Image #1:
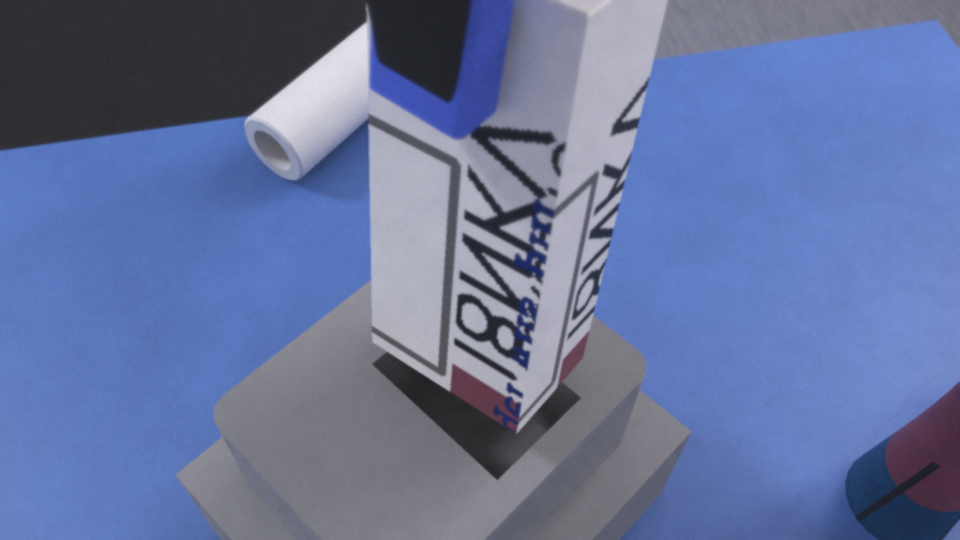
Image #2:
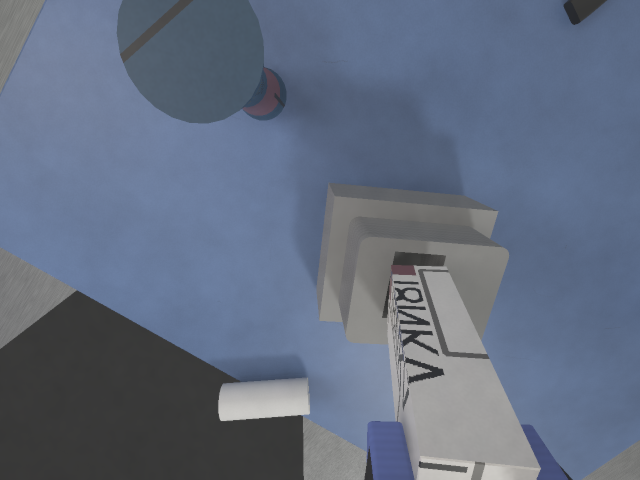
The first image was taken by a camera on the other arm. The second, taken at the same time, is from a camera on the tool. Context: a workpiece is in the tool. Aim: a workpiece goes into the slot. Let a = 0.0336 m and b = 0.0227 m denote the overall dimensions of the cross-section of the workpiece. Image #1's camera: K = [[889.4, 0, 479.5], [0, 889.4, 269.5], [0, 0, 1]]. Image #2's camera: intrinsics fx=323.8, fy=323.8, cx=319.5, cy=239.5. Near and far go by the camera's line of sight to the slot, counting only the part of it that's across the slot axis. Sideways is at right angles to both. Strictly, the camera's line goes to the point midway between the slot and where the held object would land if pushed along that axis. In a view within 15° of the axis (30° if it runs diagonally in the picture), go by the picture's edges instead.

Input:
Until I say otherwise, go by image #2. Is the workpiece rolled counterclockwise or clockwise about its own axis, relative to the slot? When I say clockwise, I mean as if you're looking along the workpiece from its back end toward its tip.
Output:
counterclockwise

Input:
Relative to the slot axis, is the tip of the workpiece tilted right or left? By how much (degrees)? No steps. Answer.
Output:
right, 11°

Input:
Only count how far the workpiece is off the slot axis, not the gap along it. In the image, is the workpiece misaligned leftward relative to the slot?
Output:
Yes
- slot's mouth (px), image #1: (475, 380)
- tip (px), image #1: (477, 351)
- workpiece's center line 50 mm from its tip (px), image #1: (501, 137)
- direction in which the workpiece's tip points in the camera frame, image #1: [-0.07, 0.72, 0.69]
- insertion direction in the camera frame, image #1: [-0.01, 0.57, 0.82]
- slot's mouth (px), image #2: (413, 287)
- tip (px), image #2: (414, 298)
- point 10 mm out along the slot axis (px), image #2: (420, 298)
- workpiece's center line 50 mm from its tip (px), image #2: (437, 392)
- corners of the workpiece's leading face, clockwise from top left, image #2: (391, 264), (446, 266), (436, 330), (386, 327)
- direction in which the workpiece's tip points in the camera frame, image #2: [0.13, -0.41, 0.90]
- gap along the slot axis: 8.2 mm
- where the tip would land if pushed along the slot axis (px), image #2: (408, 289)
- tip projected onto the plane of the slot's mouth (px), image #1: (477, 371)
